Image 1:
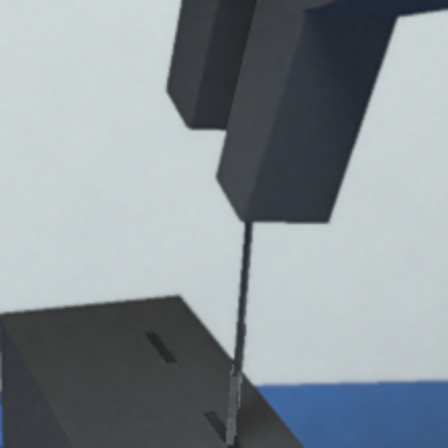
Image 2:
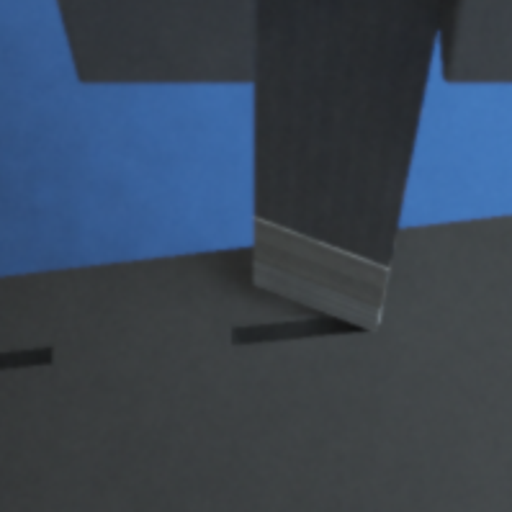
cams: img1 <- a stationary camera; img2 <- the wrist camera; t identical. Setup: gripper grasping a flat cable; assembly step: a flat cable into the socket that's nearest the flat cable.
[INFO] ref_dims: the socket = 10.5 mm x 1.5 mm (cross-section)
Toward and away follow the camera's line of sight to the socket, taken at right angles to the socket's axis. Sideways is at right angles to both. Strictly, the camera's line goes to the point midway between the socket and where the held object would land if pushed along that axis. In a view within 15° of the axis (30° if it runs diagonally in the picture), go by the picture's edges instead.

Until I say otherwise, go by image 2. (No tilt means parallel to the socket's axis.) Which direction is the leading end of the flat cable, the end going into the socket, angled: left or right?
left

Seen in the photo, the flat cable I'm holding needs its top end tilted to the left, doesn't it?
Yes

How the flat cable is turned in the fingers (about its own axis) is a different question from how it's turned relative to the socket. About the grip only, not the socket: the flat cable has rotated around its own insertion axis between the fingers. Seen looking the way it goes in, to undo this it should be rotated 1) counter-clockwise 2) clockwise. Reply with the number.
1

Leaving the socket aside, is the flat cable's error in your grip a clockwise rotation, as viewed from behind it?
Yes

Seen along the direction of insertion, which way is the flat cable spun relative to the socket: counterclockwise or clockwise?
It's spun clockwise.

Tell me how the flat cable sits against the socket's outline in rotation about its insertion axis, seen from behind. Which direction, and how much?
Clockwise, 23.2 degrees

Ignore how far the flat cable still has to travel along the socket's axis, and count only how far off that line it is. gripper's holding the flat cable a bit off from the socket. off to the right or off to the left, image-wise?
to the right

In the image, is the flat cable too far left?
No

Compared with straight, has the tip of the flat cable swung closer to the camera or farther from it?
farther

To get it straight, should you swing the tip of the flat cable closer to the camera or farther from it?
closer
